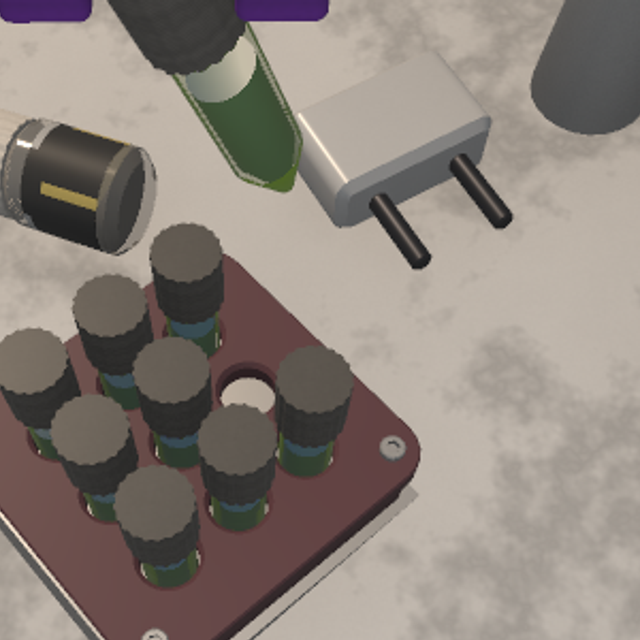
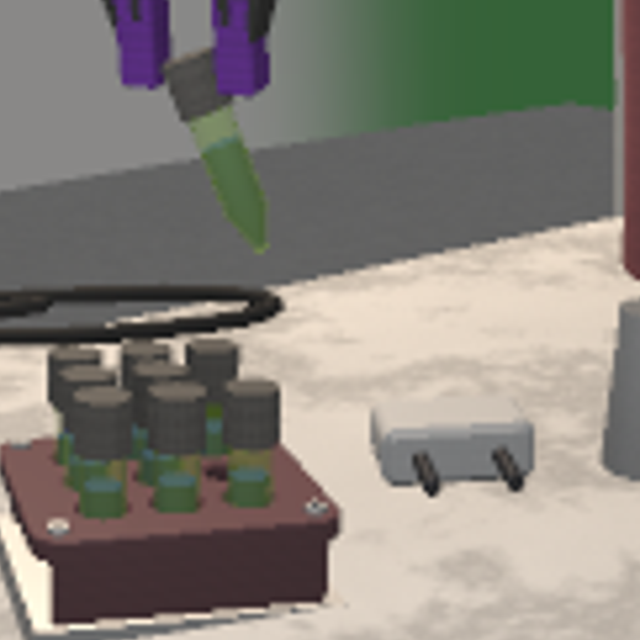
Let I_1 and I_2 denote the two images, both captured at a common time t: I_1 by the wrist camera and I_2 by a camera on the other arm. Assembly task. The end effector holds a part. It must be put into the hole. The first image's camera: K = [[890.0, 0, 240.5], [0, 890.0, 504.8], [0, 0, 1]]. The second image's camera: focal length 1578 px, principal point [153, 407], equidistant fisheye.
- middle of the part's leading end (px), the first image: [285, 184]
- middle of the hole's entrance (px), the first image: [248, 390]
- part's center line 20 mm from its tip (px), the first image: [230, 86]
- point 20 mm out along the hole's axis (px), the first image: [248, 325]
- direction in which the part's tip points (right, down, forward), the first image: [0.34, 0.18, 0.92]
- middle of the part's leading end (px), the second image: [261, 249]
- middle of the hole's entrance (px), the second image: [228, 471]
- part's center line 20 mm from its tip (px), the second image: [226, 157]
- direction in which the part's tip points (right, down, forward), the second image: [0.36, 0.88, 0.30]
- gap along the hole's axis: 47.6 mm
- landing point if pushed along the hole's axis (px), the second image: [254, 471]
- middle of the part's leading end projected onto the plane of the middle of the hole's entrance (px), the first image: [275, 376]
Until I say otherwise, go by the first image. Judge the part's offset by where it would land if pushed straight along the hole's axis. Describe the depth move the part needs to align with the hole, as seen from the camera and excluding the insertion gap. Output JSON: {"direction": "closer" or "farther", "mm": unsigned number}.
{"direction": "closer", "mm": 2.9}
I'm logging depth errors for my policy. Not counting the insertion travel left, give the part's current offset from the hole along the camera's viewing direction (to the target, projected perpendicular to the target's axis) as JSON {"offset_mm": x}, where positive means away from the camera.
{"offset_mm": 2.9}
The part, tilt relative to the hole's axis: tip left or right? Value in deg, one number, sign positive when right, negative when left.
19
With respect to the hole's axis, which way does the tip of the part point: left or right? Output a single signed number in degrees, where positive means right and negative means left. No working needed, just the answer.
19
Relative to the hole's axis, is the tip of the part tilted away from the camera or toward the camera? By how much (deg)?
away, 11°
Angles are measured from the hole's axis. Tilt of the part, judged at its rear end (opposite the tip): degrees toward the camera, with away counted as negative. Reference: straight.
11°
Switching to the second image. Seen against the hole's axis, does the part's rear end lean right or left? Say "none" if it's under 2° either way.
left
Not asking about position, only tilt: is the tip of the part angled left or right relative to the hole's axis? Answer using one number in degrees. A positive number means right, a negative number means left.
22
